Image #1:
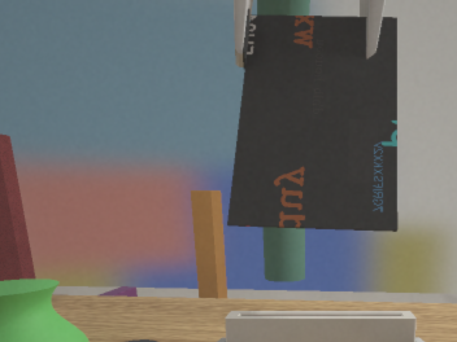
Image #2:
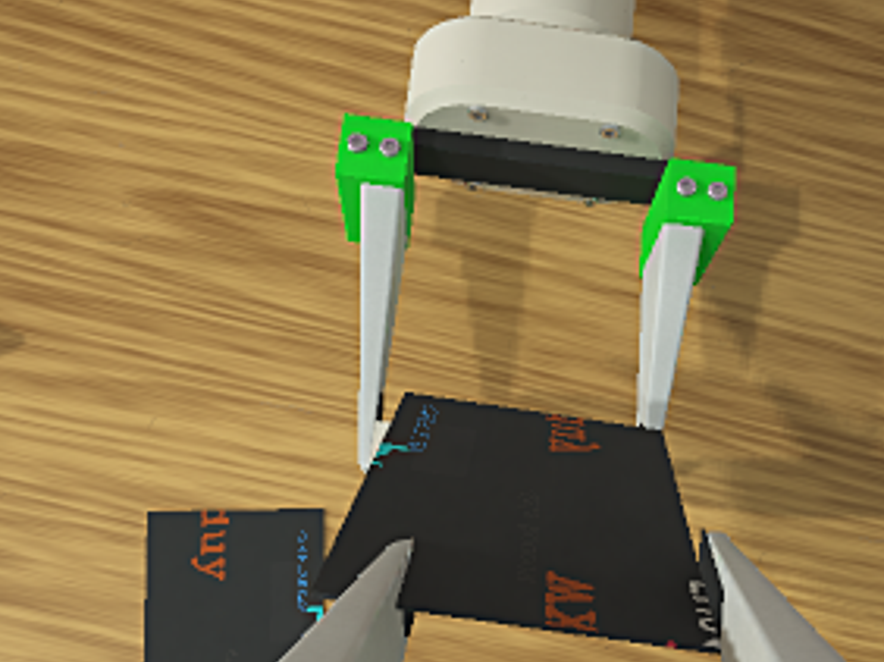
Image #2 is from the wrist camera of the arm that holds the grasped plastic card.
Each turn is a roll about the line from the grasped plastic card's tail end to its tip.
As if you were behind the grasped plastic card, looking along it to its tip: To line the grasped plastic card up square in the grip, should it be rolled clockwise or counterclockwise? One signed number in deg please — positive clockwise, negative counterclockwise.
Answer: -9
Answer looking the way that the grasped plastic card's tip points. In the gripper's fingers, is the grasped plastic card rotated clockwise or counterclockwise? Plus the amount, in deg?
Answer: clockwise, 9 deg
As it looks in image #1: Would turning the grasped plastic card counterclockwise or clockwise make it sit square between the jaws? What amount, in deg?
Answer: clockwise, 9 deg
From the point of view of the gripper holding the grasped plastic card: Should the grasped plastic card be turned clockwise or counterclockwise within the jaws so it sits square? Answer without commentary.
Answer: counterclockwise
